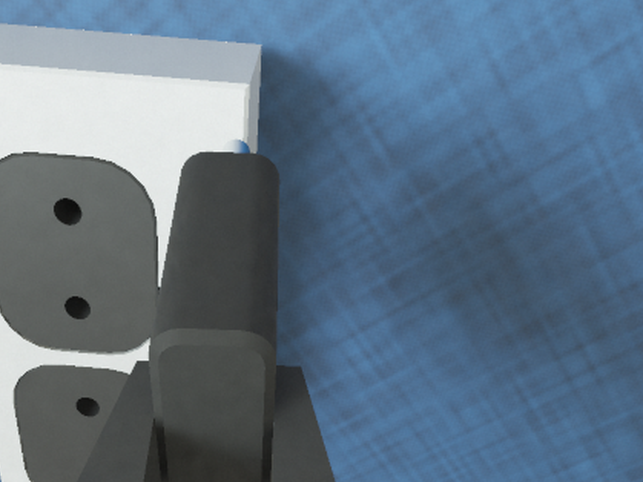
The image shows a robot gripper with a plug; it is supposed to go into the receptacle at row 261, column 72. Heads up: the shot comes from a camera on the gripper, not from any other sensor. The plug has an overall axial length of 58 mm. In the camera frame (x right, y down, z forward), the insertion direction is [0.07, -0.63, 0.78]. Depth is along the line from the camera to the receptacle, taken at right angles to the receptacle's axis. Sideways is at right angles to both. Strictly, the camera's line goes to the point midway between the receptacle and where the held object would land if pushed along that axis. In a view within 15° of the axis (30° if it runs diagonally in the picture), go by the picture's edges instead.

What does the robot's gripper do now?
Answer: Swing the plug's back end 6° left and 6° closer to the camera, pivoting on its tip. Move the plug 22 mm left and 25 mm farther from the camera. Then guide it straight in.

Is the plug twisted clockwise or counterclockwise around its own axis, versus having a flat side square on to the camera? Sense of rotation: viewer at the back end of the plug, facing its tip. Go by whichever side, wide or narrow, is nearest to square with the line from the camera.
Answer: Counterclockwise

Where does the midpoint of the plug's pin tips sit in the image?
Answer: [236, 205]

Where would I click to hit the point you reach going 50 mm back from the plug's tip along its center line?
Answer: [218, 417]

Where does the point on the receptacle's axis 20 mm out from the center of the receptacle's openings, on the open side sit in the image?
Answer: [41, 317]

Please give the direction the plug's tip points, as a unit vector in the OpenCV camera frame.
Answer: [0.02, -0.73, 0.68]

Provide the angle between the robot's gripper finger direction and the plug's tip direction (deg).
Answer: 0°

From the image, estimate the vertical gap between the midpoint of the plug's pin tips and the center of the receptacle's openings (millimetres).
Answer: 4 mm

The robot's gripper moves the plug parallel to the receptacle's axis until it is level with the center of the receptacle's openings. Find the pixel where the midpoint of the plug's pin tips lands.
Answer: [238, 196]

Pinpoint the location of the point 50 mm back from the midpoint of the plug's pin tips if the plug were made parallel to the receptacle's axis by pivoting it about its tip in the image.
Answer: [194, 371]

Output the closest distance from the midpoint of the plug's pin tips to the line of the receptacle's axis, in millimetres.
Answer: 33 mm
